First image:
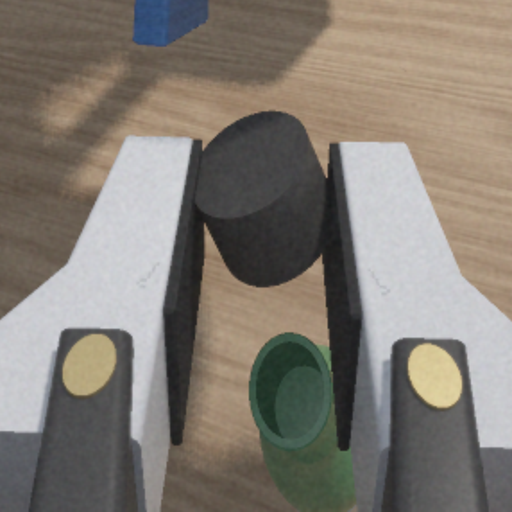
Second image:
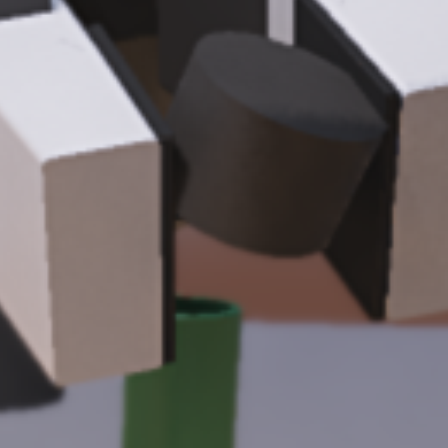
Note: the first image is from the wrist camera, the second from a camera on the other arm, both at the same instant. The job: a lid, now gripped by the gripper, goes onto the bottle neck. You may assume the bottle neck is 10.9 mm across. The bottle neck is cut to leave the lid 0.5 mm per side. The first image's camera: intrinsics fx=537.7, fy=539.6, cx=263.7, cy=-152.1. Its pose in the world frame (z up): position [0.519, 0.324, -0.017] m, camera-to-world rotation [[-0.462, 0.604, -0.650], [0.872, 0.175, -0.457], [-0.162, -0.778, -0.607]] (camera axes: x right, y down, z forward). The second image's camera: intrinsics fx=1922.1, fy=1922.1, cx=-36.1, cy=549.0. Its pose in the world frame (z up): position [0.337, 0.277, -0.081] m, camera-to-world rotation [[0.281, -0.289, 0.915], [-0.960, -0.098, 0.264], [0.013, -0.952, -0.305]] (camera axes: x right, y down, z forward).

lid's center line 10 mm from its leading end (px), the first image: (252, 167)
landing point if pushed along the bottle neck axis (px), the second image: (229, 336)
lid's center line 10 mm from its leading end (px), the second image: (285, 99)
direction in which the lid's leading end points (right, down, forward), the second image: [-0.31, 0.74, 0.60]
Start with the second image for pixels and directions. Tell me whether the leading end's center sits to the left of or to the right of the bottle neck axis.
right
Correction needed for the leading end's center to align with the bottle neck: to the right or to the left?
left
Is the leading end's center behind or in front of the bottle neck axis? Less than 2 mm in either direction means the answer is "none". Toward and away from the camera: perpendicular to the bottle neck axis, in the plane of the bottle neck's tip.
in front
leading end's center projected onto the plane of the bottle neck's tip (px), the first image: (290, 251)
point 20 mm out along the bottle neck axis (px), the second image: (195, 86)
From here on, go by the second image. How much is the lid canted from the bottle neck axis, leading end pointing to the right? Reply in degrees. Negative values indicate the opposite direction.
-20
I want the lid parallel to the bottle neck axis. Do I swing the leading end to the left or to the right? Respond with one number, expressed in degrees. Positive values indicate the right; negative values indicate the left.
20
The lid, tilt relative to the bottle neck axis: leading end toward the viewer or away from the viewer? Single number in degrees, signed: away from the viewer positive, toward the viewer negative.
19
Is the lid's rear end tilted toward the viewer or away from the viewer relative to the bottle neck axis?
toward
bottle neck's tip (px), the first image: (289, 388)
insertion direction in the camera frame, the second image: [-0.01, 0.95, 0.31]
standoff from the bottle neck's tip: 11.4 mm
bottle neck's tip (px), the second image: (184, 305)
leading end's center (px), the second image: (237, 203)
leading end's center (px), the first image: (279, 224)
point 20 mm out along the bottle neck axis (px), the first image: (264, 356)
